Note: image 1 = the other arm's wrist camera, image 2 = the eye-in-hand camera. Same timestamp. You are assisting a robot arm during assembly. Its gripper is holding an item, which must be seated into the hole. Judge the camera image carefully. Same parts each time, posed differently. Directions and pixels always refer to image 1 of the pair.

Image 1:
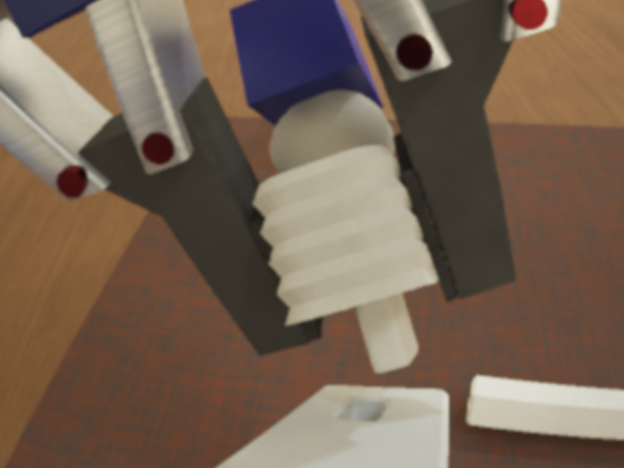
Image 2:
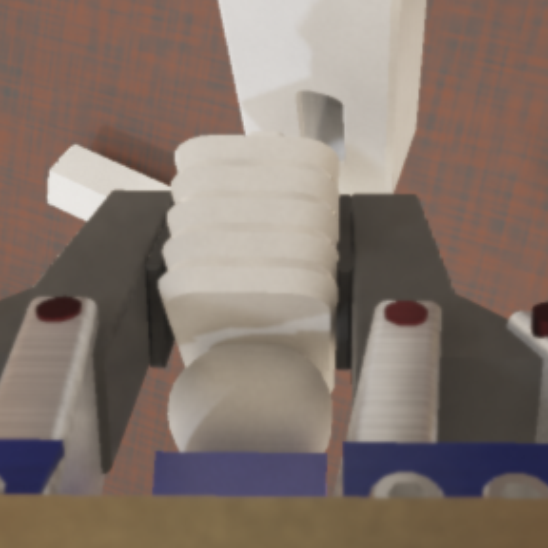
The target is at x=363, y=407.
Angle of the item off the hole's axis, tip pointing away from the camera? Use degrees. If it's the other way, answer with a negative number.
-1

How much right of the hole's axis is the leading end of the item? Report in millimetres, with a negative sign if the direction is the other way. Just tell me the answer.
6
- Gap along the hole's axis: 8 mm

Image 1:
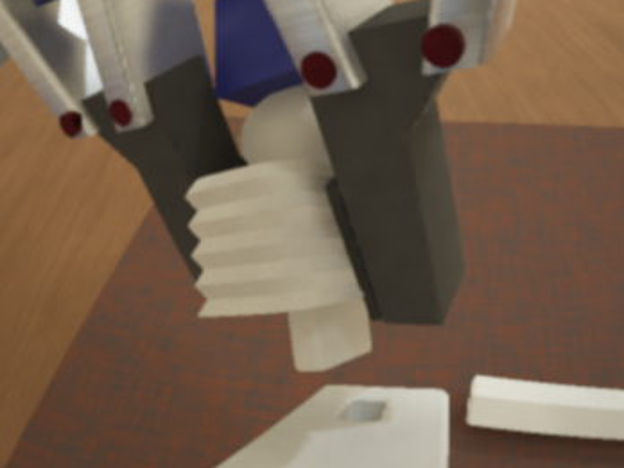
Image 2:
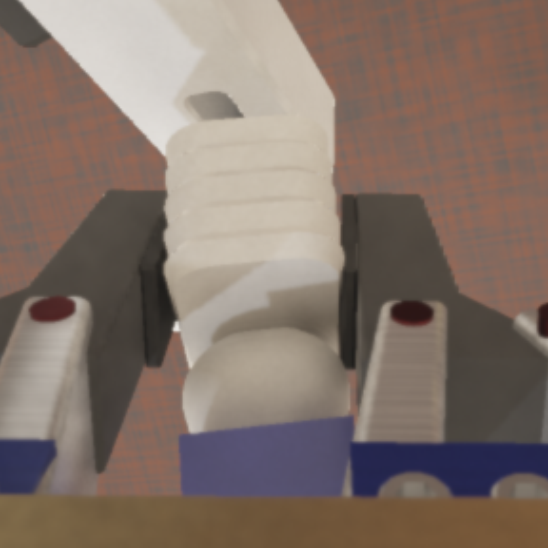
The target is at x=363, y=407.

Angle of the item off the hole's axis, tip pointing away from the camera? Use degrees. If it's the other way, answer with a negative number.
2

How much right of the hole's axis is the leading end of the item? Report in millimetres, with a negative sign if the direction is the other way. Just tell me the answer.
-5
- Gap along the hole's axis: 8 mm

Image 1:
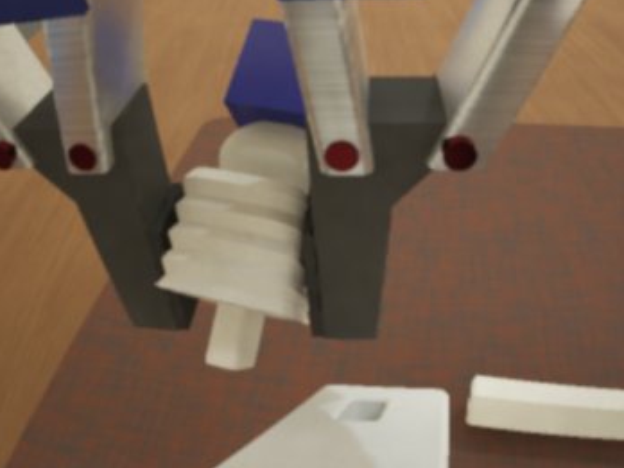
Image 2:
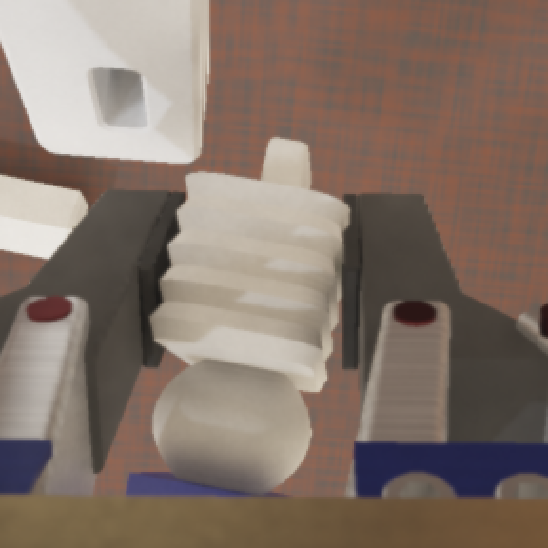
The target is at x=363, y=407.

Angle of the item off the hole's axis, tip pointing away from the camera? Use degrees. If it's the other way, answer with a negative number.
-5

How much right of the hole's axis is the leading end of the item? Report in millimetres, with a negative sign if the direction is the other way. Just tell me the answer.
-23
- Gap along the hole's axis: 5 mm
